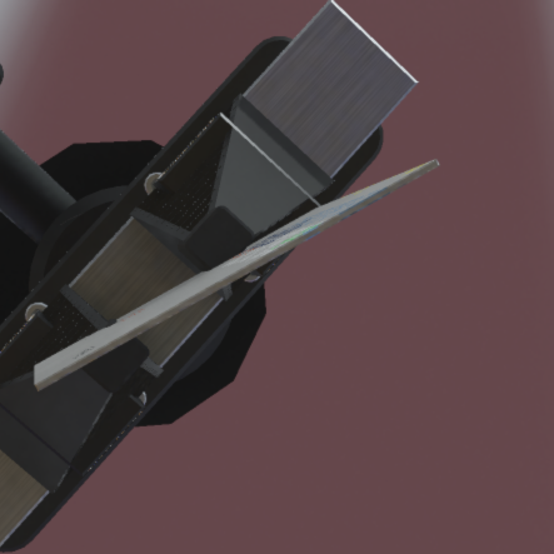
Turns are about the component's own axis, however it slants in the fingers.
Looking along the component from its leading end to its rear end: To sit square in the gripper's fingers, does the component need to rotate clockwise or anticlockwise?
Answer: anticlockwise
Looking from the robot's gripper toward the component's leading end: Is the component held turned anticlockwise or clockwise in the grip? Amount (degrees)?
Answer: 19° anticlockwise
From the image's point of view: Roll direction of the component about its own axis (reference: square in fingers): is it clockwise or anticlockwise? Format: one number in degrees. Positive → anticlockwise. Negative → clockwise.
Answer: -19
